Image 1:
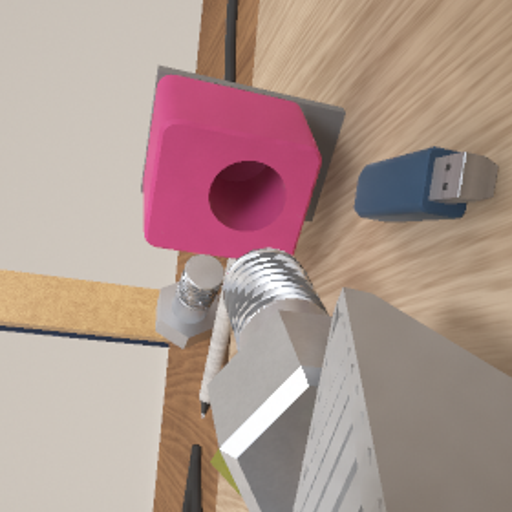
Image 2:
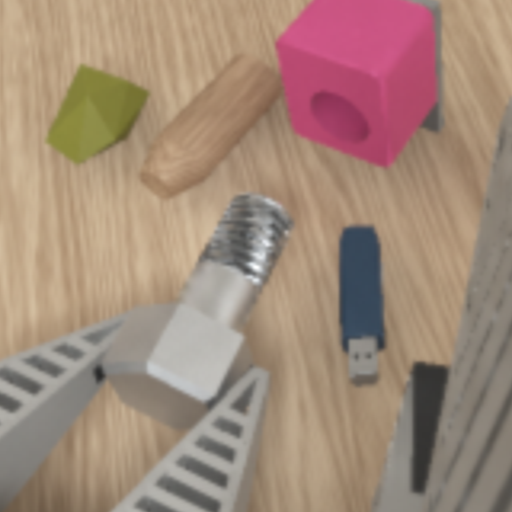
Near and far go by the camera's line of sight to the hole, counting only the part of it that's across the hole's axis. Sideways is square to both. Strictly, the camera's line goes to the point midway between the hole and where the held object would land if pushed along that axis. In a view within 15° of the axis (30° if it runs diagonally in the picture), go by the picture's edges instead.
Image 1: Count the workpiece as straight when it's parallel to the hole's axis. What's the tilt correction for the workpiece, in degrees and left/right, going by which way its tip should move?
4.2° right

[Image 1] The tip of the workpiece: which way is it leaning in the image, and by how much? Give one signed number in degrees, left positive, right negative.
4.2°

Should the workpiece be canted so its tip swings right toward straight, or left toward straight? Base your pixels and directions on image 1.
Right

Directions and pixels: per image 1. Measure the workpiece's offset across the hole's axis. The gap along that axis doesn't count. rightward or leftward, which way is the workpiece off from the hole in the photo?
leftward

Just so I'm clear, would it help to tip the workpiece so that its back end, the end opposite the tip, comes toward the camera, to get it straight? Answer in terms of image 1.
No
